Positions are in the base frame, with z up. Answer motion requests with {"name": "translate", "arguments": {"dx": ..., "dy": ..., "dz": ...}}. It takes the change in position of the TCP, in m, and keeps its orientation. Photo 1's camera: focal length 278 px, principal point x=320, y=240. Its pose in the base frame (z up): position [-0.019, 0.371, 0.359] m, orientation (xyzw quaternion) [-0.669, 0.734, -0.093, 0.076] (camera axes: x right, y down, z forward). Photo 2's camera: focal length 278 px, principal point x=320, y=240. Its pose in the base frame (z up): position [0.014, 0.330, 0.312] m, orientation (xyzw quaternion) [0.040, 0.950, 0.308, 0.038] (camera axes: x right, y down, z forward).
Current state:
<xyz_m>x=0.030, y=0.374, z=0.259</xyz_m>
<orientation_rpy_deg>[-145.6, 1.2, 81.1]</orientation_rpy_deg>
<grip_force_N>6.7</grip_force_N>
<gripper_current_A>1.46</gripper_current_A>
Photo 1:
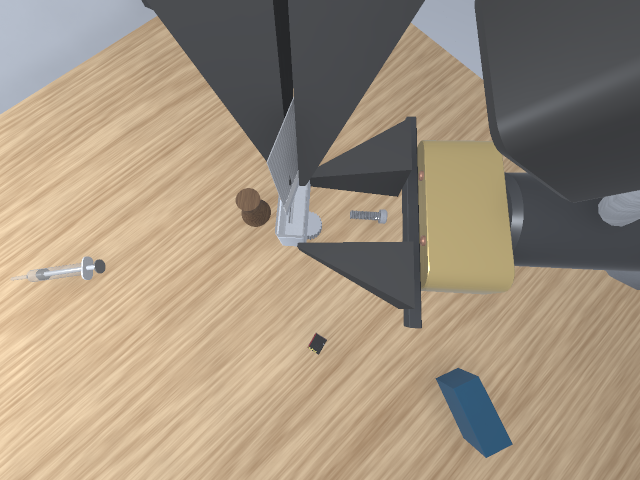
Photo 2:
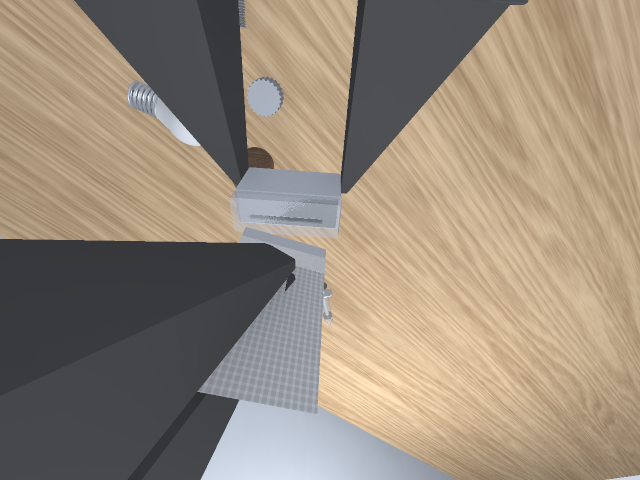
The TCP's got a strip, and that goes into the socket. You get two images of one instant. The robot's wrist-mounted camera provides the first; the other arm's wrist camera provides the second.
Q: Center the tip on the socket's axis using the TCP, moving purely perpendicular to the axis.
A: {"name": "translate", "arguments": {"dx": 0.003, "dy": 0.003, "dz": 0.000}}
